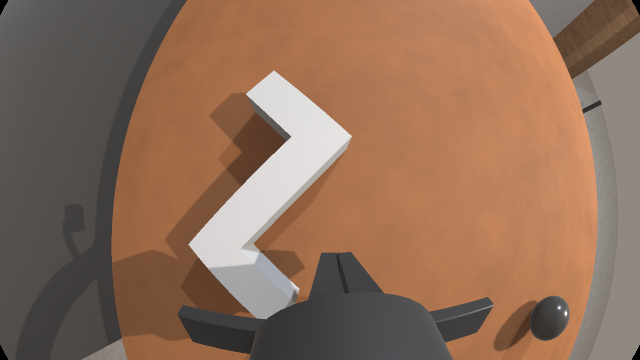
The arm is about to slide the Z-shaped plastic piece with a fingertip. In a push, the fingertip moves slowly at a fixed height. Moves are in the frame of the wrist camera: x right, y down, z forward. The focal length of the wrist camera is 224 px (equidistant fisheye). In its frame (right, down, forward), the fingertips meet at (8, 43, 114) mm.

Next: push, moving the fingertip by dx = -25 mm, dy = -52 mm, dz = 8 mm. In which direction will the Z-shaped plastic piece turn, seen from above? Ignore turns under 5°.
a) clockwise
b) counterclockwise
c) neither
b

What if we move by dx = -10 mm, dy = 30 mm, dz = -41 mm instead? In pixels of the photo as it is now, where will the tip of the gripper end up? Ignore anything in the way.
(316, 355)

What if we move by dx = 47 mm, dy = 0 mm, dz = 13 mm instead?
(409, 249)

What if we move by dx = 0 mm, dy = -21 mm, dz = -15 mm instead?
(338, 229)
